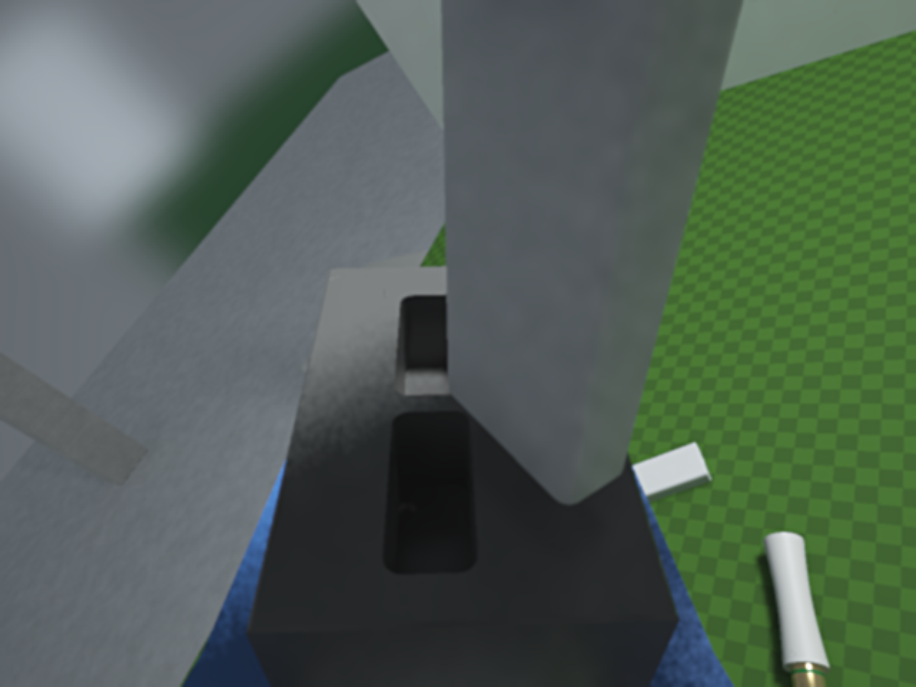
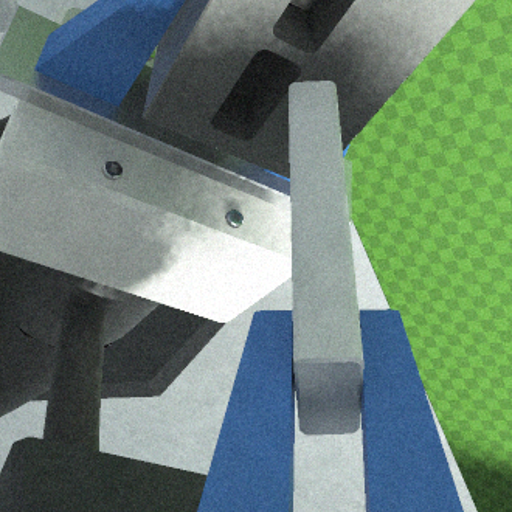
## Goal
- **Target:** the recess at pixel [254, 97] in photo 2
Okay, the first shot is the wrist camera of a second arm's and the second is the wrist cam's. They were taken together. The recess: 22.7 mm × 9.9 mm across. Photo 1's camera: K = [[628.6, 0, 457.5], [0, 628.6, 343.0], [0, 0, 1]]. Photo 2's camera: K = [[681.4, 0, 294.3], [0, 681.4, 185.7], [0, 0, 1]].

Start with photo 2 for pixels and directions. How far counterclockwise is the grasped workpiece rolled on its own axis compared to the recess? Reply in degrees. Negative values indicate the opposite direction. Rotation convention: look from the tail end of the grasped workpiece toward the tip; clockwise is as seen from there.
34
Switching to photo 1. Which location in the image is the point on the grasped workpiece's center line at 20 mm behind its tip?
(544, 282)
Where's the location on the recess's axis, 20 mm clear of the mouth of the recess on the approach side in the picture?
(423, 350)
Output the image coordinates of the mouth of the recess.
(430, 482)
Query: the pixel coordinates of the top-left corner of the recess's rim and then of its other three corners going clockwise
(392, 412), (469, 410), (479, 572), (381, 575)
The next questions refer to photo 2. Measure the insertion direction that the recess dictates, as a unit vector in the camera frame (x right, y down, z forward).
[-0.02, -0.71, 0.70]
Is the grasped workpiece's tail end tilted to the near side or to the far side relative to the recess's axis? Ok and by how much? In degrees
0°
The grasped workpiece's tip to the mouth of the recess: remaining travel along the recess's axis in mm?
5.0 mm
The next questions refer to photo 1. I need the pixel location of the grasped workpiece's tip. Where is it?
(529, 427)
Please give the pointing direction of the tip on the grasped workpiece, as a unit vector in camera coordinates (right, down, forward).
[0.00, 0.77, 0.64]
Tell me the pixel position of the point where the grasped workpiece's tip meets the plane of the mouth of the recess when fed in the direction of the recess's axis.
(526, 456)
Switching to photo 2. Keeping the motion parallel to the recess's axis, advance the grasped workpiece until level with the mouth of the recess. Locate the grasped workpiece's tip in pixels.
(312, 108)
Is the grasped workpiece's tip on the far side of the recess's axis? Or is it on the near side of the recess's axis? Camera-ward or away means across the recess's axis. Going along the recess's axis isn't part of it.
far side
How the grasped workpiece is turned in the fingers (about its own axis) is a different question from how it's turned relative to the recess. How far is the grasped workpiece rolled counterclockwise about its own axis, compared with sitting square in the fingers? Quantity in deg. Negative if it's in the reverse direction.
0
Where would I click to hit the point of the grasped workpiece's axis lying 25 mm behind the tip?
(318, 217)
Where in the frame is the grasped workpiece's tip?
(313, 124)
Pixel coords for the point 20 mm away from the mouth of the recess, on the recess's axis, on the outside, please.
(252, 166)
